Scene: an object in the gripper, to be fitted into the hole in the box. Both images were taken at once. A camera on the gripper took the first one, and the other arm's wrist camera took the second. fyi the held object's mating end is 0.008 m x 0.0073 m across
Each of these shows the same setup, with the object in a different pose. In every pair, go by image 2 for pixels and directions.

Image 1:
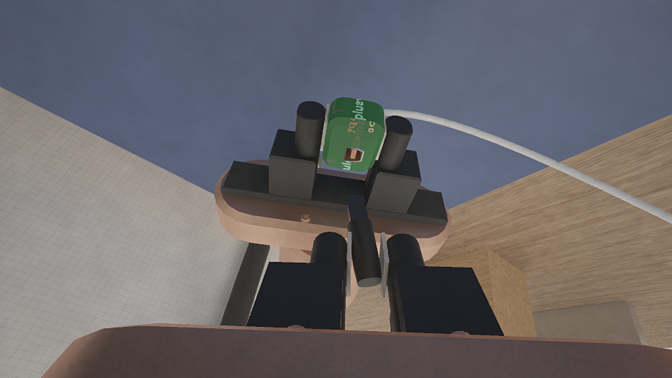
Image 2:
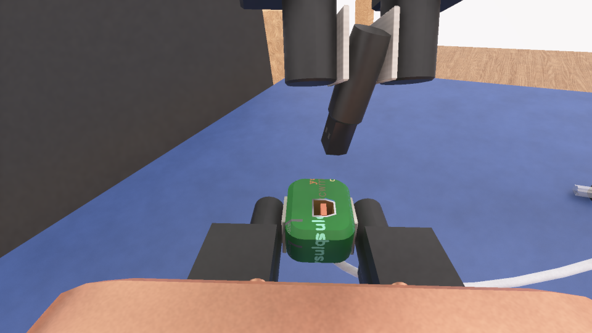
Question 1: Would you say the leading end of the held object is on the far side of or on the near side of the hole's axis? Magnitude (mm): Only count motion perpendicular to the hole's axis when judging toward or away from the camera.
0.9 mm to the far side
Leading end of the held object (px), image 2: (333, 148)

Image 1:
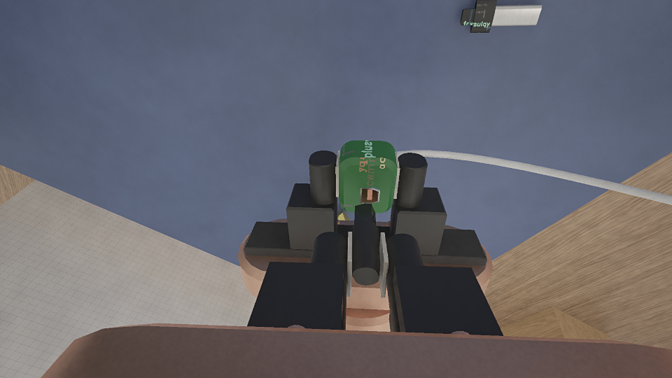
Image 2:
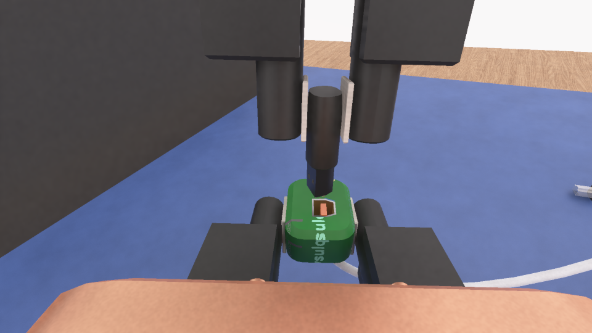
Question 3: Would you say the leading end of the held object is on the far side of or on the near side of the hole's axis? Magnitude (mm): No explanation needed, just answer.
0.3 mm to the near side
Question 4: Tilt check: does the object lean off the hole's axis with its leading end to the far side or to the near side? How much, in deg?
3.5 deg to the near side
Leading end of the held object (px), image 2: (319, 189)
